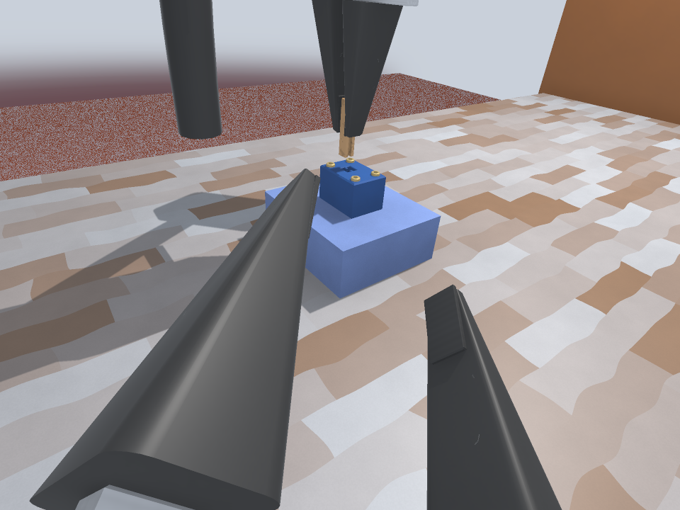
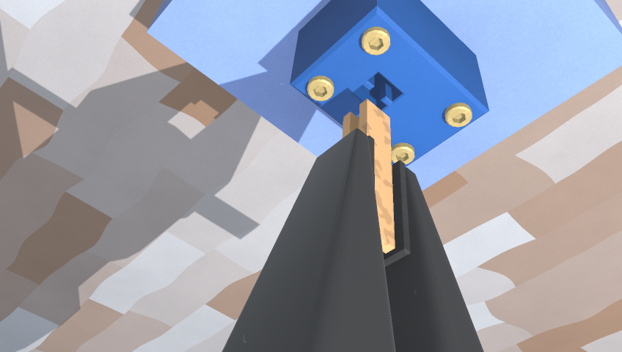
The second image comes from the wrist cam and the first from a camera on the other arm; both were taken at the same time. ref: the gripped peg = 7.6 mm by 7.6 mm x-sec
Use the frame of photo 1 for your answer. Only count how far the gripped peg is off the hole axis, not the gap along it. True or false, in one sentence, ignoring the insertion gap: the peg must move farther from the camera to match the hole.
False, it must not move farther from the camera.

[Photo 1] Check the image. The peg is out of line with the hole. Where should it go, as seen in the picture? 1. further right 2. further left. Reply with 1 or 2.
1

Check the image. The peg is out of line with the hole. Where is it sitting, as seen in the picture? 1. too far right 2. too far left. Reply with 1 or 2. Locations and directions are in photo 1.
2
